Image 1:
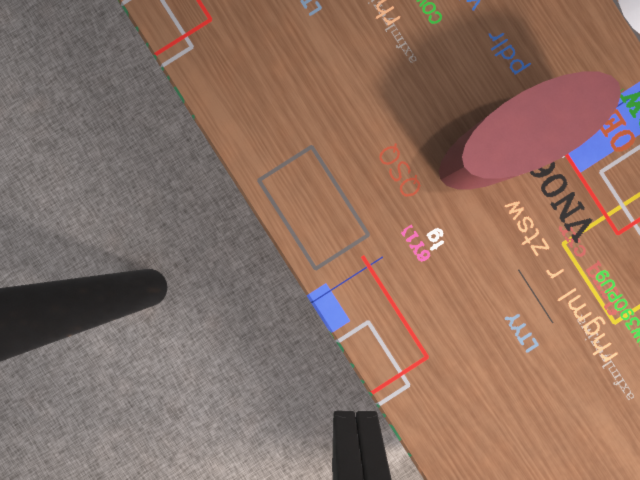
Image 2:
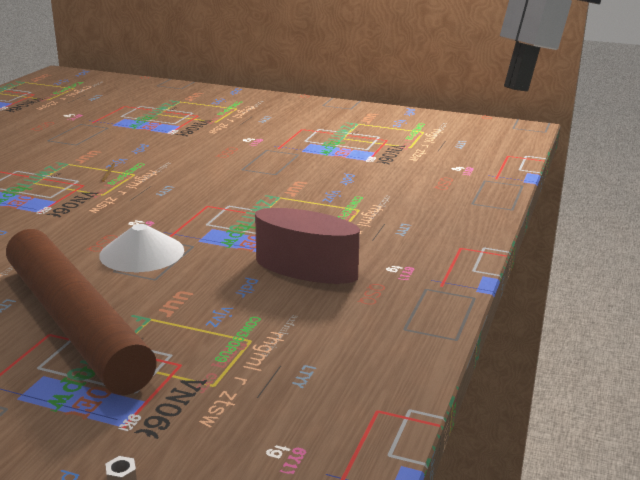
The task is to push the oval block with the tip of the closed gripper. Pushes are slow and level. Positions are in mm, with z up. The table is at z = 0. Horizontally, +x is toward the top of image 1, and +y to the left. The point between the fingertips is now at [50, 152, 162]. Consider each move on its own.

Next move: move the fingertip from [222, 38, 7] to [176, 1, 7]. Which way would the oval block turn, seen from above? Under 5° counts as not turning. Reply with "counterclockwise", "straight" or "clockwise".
clockwise

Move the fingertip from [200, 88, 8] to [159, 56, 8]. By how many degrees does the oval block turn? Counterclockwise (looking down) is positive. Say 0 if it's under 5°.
45

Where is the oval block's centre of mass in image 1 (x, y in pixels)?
[522, 135]

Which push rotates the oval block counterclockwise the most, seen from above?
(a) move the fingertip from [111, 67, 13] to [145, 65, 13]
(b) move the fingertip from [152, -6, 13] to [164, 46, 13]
(b)

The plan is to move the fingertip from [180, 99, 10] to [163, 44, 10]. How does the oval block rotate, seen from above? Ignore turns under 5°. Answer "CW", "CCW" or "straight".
CCW

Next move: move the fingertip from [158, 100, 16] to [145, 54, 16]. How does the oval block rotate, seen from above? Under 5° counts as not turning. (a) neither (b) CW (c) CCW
c
